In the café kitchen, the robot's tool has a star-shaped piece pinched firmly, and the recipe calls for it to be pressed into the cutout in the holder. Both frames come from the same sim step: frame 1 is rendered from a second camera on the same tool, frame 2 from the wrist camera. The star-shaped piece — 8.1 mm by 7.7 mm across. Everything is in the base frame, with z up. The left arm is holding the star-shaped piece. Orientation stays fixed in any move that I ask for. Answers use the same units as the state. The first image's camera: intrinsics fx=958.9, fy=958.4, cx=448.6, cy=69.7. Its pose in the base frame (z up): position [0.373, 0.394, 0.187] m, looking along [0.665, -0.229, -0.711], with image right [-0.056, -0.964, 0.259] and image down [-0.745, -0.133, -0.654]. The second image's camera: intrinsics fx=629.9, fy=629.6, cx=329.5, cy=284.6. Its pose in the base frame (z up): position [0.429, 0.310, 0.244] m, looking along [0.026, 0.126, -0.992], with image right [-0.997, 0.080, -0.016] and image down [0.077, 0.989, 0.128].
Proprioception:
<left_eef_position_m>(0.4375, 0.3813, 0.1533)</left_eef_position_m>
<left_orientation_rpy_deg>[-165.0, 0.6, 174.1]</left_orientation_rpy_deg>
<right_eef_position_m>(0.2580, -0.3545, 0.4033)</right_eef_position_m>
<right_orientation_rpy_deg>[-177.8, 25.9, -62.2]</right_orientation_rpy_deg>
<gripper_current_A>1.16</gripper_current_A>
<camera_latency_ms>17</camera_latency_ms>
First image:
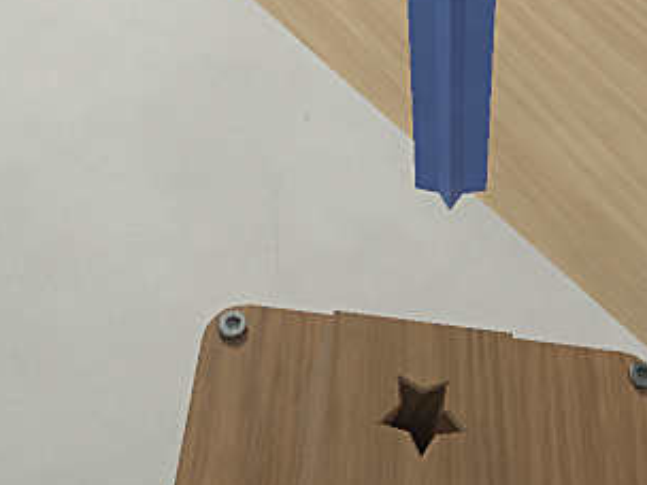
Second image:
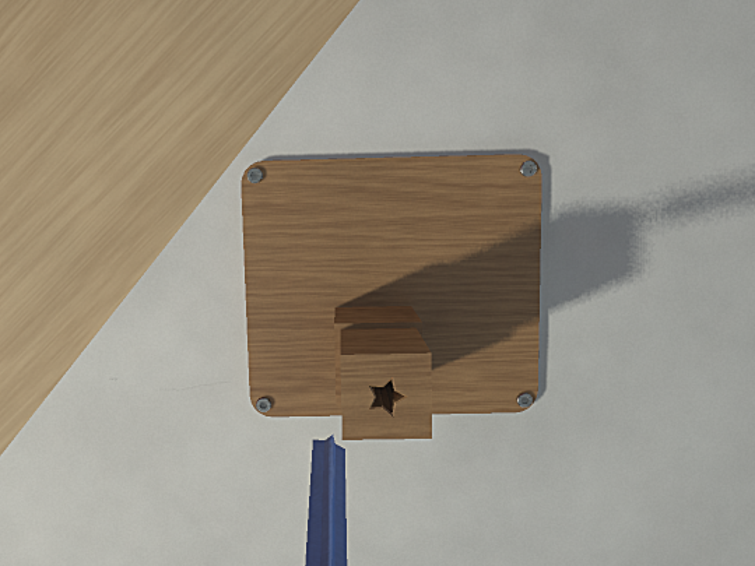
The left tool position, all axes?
(0.4375, 0.3813, 0.1533)
